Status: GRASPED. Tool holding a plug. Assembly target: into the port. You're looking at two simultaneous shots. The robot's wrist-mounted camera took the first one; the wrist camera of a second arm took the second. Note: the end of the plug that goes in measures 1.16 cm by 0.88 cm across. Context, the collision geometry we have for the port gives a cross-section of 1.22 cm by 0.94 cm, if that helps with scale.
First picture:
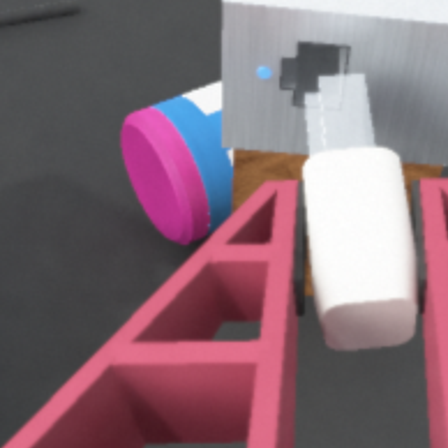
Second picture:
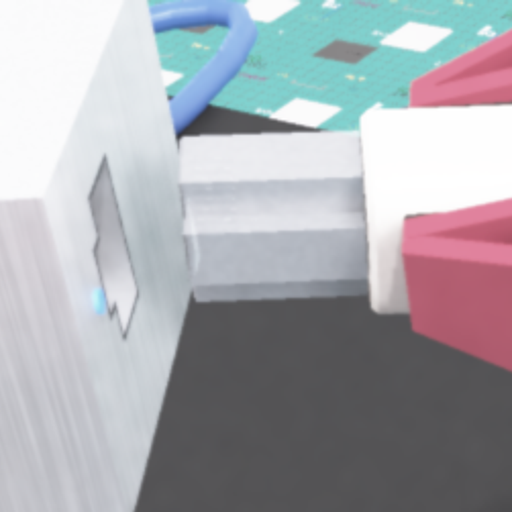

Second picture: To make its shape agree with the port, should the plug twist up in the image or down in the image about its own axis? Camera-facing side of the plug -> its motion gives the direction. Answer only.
Up

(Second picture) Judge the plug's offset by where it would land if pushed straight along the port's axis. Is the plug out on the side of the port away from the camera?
Yes

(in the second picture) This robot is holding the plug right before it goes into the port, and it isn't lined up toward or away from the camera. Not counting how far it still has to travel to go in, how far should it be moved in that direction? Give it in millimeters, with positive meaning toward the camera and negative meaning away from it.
+2.8 mm

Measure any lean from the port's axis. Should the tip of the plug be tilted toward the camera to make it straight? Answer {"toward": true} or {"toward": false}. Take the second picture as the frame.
{"toward": false}

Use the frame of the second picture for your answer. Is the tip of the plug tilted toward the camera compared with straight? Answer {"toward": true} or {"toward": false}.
{"toward": true}

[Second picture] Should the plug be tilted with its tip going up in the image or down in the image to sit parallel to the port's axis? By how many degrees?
1 deg down

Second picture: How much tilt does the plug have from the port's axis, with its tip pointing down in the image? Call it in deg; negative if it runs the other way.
-1
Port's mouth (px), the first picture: [320, 77]
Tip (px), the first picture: [342, 101]
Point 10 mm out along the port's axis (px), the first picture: [318, 120]
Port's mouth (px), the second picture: [114, 248]
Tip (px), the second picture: [187, 220]
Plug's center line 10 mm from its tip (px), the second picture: [306, 216]
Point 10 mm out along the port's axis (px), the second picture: [233, 240]
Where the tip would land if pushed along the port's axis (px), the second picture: [120, 225]
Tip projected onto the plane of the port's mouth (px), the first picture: [342, 77]
